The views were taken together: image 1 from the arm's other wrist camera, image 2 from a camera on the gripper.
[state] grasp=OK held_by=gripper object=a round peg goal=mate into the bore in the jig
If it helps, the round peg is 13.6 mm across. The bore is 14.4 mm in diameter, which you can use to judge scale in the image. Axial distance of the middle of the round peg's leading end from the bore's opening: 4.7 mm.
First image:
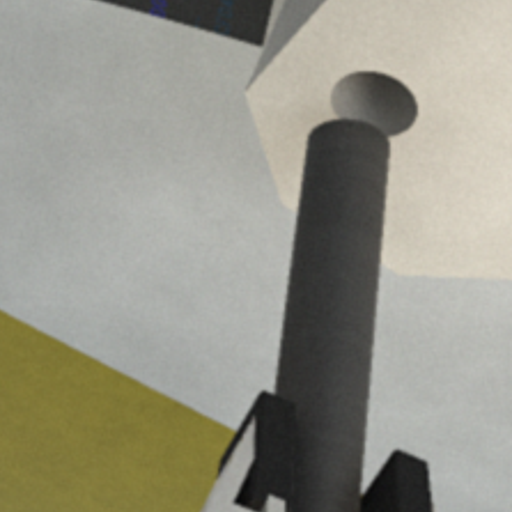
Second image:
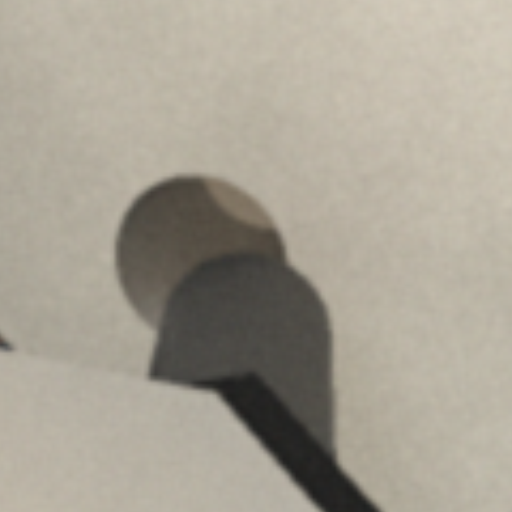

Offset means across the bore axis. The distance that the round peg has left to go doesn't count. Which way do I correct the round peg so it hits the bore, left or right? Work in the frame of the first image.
right

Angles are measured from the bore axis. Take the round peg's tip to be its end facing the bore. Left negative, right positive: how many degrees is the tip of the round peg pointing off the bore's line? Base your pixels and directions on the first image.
-9°

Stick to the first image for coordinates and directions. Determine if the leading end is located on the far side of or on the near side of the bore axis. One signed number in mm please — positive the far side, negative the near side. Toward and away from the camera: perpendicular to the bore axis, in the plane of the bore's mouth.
5.7

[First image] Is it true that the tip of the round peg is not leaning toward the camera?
No
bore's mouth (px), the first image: (374, 105)
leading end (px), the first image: (348, 144)
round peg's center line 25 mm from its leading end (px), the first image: (334, 276)
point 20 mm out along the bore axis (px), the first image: (347, 191)
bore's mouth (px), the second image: (200, 263)
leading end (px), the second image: (245, 339)
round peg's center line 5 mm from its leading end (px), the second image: (243, 359)
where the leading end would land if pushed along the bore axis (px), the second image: (257, 315)
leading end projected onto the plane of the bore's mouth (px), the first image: (354, 125)

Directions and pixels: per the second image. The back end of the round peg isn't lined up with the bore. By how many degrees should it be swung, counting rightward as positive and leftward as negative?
-11°
